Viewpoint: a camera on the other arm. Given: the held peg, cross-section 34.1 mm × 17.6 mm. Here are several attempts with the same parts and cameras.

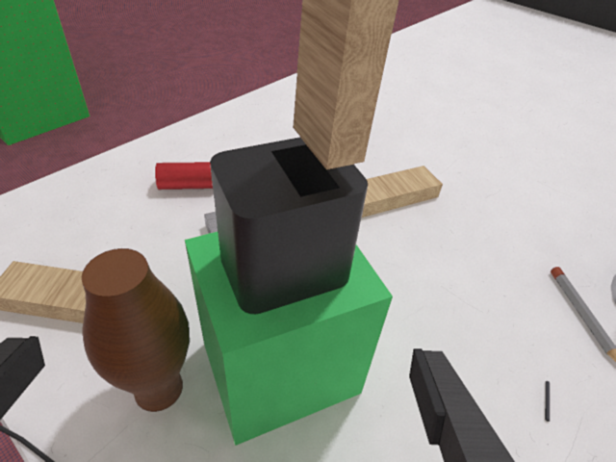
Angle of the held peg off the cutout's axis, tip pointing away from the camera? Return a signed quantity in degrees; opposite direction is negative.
-2
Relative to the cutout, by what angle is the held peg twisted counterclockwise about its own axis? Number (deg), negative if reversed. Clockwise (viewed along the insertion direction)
1
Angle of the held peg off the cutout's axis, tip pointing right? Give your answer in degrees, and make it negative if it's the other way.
-2
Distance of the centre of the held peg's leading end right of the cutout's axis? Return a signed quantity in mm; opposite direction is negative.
9.0
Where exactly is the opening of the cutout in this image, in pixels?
(304, 168)
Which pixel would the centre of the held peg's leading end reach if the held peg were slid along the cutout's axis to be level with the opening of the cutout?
(324, 164)
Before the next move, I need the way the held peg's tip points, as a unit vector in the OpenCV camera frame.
[-0.09, 0.74, 0.67]

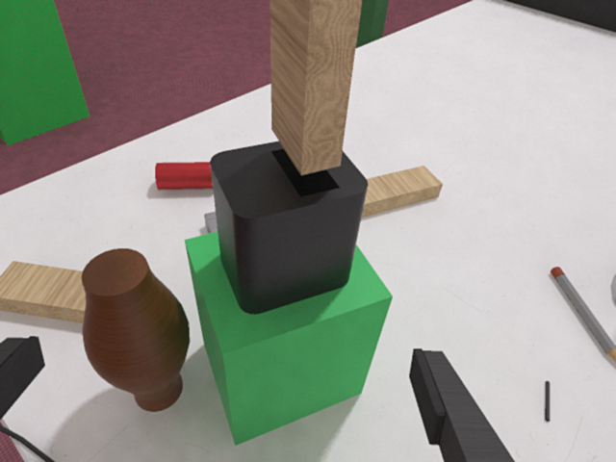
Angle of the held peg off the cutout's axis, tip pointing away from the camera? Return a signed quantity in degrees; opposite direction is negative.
2
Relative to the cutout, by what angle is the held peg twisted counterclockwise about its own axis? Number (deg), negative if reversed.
0
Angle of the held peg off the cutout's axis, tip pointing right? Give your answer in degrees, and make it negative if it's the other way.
1
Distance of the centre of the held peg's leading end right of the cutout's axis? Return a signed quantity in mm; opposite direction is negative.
-0.5
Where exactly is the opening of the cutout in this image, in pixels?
(304, 168)
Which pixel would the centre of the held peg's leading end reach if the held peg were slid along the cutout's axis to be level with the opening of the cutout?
(303, 164)
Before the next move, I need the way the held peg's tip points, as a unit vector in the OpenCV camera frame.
[-0.05, 0.69, 0.73]

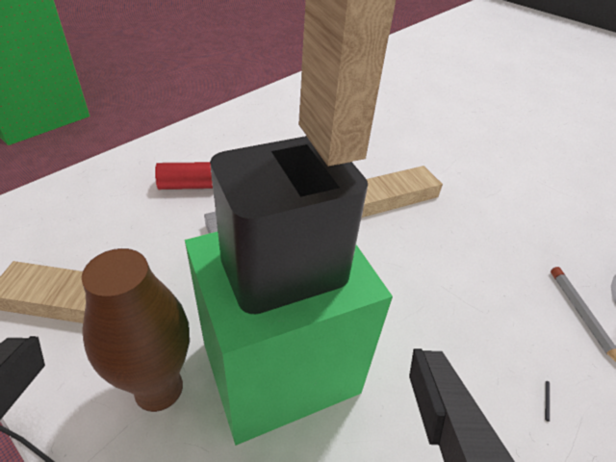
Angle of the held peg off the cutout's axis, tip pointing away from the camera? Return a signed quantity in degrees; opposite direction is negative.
-1
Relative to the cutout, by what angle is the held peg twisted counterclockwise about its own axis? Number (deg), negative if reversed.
-2
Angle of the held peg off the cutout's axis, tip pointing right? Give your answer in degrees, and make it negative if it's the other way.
0
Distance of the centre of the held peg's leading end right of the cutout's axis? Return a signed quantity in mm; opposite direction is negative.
10.6
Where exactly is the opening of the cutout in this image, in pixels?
(304, 168)
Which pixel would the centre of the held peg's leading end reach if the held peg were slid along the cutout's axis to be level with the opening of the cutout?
(328, 158)
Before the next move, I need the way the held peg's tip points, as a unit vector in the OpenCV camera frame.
[-0.07, 0.73, 0.68]

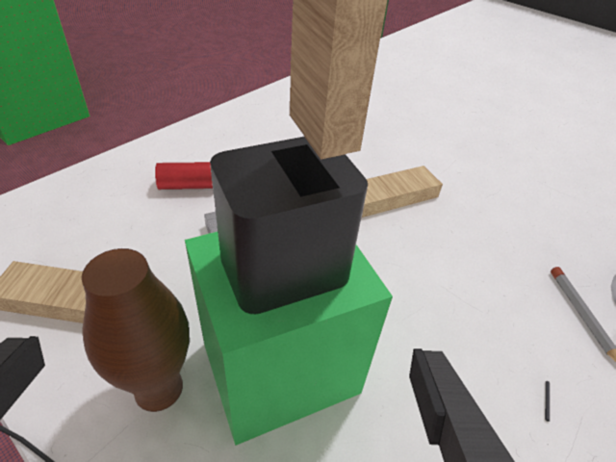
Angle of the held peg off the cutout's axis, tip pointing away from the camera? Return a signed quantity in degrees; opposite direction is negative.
1
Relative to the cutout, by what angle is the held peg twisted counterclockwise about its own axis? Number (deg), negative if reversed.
-1
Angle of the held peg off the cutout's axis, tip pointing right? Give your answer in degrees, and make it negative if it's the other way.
0
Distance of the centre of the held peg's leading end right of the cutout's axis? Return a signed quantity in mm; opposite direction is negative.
6.9
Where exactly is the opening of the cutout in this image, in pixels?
(304, 168)
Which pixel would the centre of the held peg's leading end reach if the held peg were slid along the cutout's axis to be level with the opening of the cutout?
(319, 165)
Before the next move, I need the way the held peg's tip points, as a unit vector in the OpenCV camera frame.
[-0.06, 0.70, 0.71]
